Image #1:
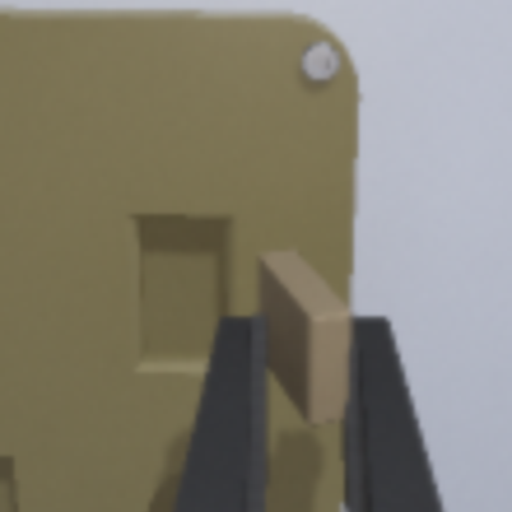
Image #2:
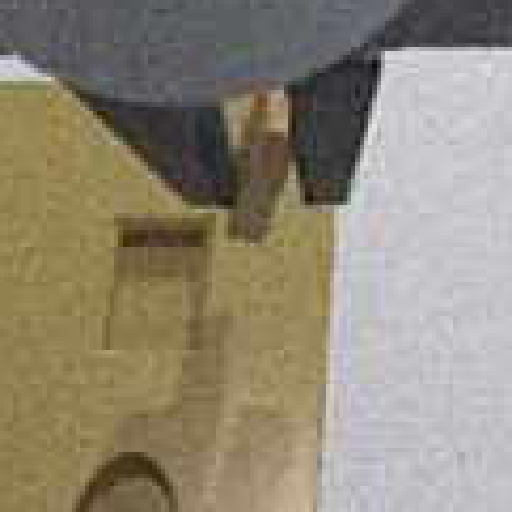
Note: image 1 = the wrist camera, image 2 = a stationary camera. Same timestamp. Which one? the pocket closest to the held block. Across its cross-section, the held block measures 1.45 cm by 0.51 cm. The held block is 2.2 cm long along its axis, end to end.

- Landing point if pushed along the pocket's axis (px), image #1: (275, 271)
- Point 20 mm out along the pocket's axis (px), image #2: (143, 180)
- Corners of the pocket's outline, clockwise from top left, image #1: (136, 223), (226, 224), (226, 365), (142, 364)
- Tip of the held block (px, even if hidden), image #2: (246, 203)
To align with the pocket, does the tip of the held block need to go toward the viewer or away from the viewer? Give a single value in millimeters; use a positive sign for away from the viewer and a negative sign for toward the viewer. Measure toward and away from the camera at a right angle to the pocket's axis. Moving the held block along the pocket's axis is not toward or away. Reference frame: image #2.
-1.8
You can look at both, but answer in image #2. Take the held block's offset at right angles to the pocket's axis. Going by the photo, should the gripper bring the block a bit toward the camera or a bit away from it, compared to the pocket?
A bit toward the camera, 1.8 mm.
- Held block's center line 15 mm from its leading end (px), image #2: (272, 130)
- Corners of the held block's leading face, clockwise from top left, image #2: (235, 163), (263, 169), (258, 243), (228, 238)
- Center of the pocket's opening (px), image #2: (155, 281)
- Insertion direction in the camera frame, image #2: [0.02, 0.83, 0.56]
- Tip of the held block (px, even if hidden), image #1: (274, 300)
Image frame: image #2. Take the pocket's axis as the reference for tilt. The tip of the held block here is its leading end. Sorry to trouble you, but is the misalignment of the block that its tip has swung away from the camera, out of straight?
Yes
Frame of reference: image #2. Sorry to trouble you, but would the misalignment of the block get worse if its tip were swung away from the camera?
Yes
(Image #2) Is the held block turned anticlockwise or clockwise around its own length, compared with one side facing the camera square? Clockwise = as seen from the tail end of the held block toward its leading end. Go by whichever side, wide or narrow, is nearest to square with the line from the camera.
Anticlockwise
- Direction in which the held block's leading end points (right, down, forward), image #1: [-0.30, -0.40, 0.87]
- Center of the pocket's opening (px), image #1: (183, 296)
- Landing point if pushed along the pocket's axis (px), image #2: (251, 258)
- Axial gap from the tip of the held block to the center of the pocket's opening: 11.2 mm
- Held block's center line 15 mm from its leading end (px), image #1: (311, 346)
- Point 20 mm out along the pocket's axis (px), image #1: (171, 354)
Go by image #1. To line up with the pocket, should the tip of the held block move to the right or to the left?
Left
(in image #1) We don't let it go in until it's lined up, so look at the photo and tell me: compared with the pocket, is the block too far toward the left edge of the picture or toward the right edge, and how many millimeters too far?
Toward the right edge, 12.9 mm
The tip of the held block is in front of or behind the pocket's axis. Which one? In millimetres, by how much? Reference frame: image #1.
5.4 mm in front
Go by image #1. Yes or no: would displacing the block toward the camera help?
No
